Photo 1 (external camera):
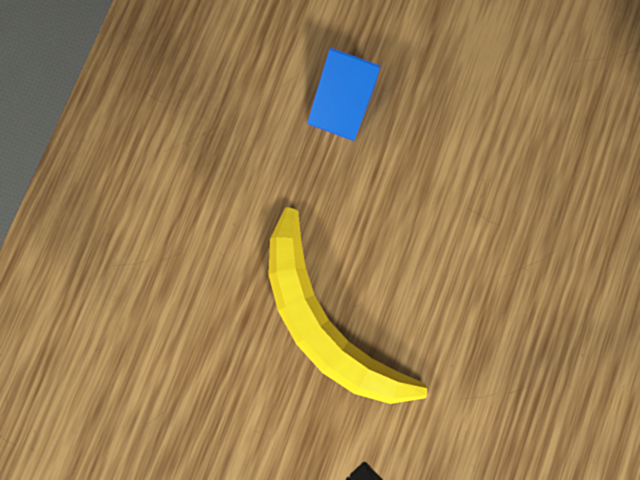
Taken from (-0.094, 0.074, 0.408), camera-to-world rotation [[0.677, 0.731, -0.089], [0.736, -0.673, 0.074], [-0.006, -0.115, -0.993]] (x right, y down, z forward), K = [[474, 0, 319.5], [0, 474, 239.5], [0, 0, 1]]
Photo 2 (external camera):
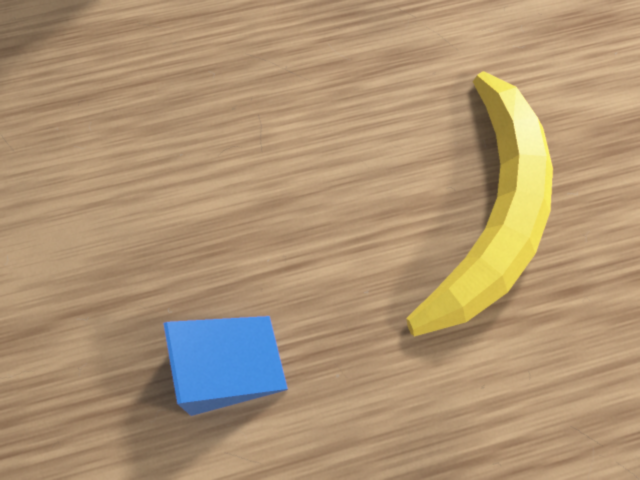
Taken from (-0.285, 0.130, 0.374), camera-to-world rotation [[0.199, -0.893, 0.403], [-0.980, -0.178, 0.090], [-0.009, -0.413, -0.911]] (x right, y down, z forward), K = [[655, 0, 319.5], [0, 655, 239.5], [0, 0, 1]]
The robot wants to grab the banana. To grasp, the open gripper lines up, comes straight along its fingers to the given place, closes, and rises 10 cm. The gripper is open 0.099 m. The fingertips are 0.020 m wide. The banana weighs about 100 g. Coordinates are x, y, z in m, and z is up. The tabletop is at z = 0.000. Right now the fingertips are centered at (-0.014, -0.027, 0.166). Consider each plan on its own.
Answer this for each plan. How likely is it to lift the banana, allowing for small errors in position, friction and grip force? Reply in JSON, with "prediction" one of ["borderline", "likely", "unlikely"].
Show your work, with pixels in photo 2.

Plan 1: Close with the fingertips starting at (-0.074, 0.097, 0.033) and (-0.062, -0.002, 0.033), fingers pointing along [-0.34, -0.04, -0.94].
Open fingertips: (449, 169) and (617, 181)
Their height above the table: 0.033 m
Way in: clear.
Between the pads: nothing. They close 0.002 m short of it.
Answer: {"prediction": "unlikely"}

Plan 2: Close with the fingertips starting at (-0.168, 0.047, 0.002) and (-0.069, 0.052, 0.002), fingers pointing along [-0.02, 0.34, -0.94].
Open fingertips: (506, 351) and (511, 201)
Their height above the table: 0.002 m
Way in: a finger hits the banana at (545, 166).
Answer: {"prediction": "unlikely"}

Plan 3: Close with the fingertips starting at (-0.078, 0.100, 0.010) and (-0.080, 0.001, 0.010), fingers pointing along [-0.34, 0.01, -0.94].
Open fingertips: (437, 194) and (597, 225)
Their height above the table: 0.010 m
Way in: clear.
The fingers overlap it by 0.024 m from their tips.
Width at the pads: 0.035 m
Once gripped, the pads press on it about 5° from head-on.
Weight: about 100 g
Center of mass: (505, 200)
The pads can hold that.
Answer: {"prediction": "likely"}

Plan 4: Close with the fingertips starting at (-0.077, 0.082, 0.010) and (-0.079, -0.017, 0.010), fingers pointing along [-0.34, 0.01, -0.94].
Open fingertips: (466, 196) and (628, 227)
Their height above the table: 0.010 m
Way in: clear.
The fingers overlap it by 0.023 m from their tips.
Width at the pads: 0.033 m
Once gripped, the pads press on it head-on.
Weight: about 100 g
Center of mass: (505, 200)
The pads can hold that.
Answer: {"prediction": "likely"}

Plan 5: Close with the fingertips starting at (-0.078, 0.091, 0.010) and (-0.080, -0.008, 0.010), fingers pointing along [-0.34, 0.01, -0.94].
Open fingertips: (452, 195) and (613, 226)
Their height above the table: 0.010 m
Way in: clear.
The fingers overlap it by 0.023 m from their tips.
Width at the pads: 0.034 m
Once gripped, the pads press on it about 10° from head-on.
Weight: about 100 g
Center of mass: (505, 200)
The pads can hold that.
Answer: {"prediction": "likely"}

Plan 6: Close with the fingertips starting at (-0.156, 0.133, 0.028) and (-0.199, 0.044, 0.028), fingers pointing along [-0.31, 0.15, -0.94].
Open fingertips: (365, 289) and (521, 395)
Their height above the table: 0.028 m
Way in: clear.
Between the pads: nothing. They close 0.013 m to the side of it.
Answer: {"prediction": "unlikely"}
